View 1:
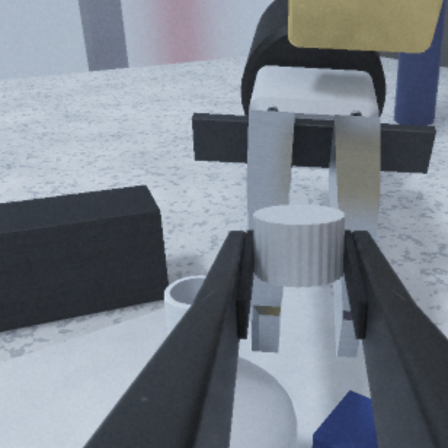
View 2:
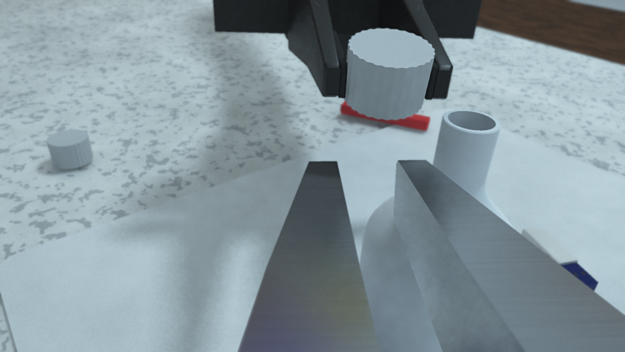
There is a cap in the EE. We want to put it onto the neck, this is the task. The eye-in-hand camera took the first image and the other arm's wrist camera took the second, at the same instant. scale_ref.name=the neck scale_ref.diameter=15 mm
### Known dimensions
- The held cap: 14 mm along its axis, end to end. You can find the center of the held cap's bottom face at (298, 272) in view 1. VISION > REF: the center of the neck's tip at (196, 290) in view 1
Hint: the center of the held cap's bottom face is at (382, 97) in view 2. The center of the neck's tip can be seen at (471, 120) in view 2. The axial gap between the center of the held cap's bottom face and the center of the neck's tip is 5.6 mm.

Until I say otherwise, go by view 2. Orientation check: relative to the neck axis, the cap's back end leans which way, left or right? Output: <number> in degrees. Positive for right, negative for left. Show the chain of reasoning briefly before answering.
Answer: Lower end at (382, 97)
10 mm back along its center line: (388, 61)
If it were straight, that would be at (387, 58)
The difference has a component of 2.4 px right
At about 4.12 px/mm, that's 2.4 / 4.12 = 0.6 mm
Its back end leans asin(0.6 / 10) = 3° that way, so its lower end points left
Answer: 3
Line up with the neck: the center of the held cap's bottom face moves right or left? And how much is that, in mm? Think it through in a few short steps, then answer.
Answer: Lower end at (382, 97), neck at (471, 120)
Gap along the axis ≈ 5.6 mm
Pushed straight on, it lands at (380, 117)
Its miss has a component of 90.5 px left
Scale that way ≈ 3.89 px/mm
Offset = 90.5 / 3.89 = 23.3 mm
Answer: 23.3 mm right
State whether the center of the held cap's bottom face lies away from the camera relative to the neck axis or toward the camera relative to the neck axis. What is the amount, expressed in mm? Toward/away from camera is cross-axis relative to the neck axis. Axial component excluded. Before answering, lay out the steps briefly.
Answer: View 2: lower end at (382, 97), neck at (471, 120)
View 1: lower end at (298, 272), neck at (196, 290)
Let g be the gap along the axis, d the offset away from view 2's camera, and s the offset to the right in view 2
s ≈ -23.3 mm
In view 2 it looks 1.7 mm out along the axis: 0.92 g + 0.38 d + 0.04 s = 1.7
In view 1 it looks 2.1 mm out along the axis: 0.86 g - 0.44 d + 0.25 s = 2.1
Solving: g = 5.7 mm, d = -6.9 mm
Answer: 6.9 mm toward
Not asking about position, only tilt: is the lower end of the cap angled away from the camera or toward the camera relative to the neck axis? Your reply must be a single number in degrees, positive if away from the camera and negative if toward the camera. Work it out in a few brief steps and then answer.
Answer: If it were straight, the cap would be seen about 69° from end-on
It's seen about 59° from end-on
Its back end leans 69 - 59 = 10° toward the camera, so its lower end points away from the camera
Answer: 10
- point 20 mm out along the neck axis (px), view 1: (189, 212)
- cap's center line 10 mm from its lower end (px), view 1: (299, 230)
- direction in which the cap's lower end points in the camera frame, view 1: [0.00, 0.96, 0.29]
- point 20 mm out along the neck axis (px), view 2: (489, 44)
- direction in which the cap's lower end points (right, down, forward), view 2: [-0.05, 0.75, 0.66]
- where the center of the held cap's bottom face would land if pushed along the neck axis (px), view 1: (298, 292)
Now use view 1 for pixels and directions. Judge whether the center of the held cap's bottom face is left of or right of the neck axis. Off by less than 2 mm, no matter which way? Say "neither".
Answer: right
